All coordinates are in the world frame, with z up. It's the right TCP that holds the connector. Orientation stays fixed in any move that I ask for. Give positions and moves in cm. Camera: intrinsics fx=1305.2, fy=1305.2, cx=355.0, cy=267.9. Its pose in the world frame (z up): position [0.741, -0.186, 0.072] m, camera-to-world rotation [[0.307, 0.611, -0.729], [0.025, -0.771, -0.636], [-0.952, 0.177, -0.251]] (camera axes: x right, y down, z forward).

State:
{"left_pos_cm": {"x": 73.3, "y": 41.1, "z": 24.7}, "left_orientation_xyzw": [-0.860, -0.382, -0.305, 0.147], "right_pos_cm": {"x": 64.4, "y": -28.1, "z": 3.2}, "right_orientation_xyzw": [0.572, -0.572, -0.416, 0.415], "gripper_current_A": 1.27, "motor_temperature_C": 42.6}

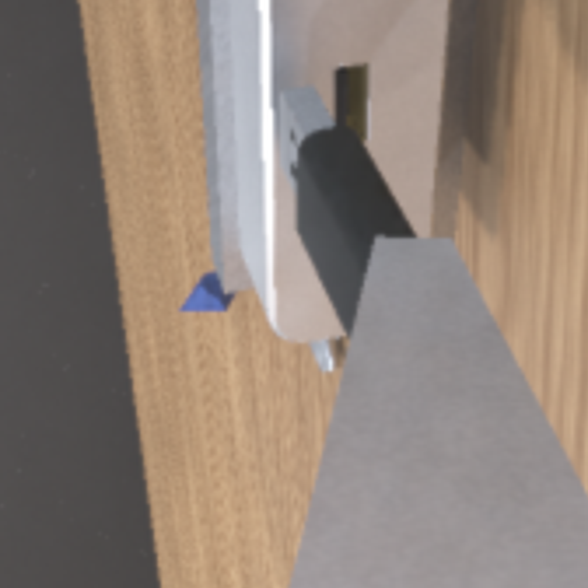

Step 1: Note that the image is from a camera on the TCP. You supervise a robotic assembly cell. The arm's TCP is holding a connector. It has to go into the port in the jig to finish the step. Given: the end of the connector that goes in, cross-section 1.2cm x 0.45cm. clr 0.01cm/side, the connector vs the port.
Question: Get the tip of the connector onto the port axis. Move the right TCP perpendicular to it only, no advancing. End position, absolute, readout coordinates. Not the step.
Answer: {"x": 64.4, "y": -28.1, "z": 2.4}

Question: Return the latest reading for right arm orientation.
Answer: [0.572, -0.572, -0.416, 0.415]
